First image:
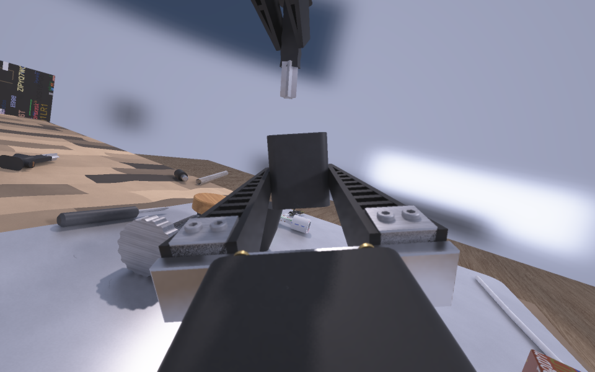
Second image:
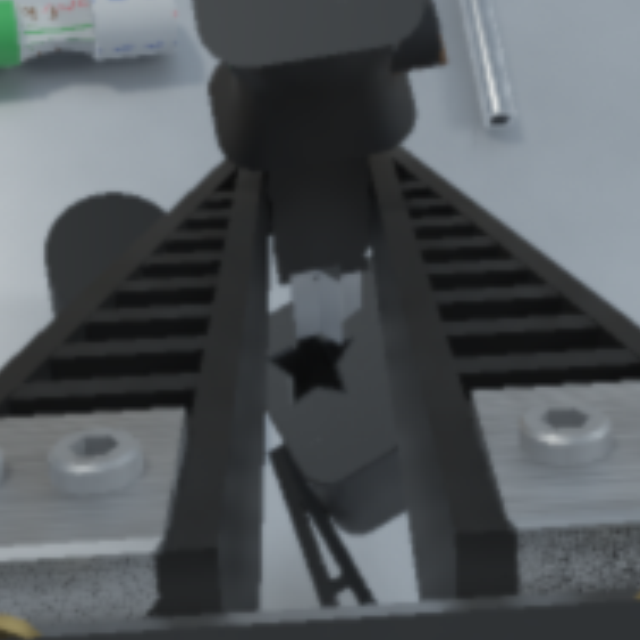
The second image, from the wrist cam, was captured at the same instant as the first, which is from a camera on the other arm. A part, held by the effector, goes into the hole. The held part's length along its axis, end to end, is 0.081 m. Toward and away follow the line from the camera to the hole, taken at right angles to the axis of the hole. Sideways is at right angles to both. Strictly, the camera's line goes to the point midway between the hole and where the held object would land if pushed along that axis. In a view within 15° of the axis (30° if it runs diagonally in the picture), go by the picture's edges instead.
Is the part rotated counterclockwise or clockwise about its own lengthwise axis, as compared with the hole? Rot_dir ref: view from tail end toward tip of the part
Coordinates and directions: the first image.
Clockwise
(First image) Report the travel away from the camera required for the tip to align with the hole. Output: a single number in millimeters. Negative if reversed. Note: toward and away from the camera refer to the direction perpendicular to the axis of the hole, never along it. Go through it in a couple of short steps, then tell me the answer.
The first image: tip at [288, 97], hole at [284, 135]
The second image: tip at [323, 314], hole at [311, 362]
Let g be the gap along the axis, d the offset away from the first image's camera, and s the offset to the right in the first image
s ≈ 4.4 mm
In the first image it looks 24.6 mm out along the axis: 1.0 g - 0.04 d = 24.6
In the second image it looks 5.6 mm out along the axis: 0.31 g + 0.94 d + 0.11 s = 5.6
Solving: g = 24.5 mm, d = -2.6 mm
So: 2.6
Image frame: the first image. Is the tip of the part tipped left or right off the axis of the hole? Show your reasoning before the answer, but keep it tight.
Tip at [288, 97]
30 mm back along its center line: [291, 50]
If it were straight, that would be at [285, 50]
The difference has a component of 6.0 px right
At about 1.53 px/mm, that's 6.0 / 1.53 = 3.9 mm
Its tail end leans asin(3.9 / 30) = 7° that way, so its tip points left
So: Left
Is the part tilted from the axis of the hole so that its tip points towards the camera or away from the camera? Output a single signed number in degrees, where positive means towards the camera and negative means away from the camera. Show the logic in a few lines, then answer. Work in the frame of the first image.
Tip at [288, 97]
30 mm back along its center line: [291, 50]
If it were straight, that would be at [285, 50]
The difference has a component of 0.3 px away from the camera
At about 0.55 px/mm, that's 0.3 / 0.55 = 0.5 mm
Its tail end leans asin(0.5 / 30) = 1° that way, so its tip points towards the camera
So: 1
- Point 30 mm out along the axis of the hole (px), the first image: [281, 90]
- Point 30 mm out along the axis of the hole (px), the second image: [284, 304]
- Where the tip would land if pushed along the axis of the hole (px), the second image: [342, 361]
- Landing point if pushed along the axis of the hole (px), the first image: [290, 134]
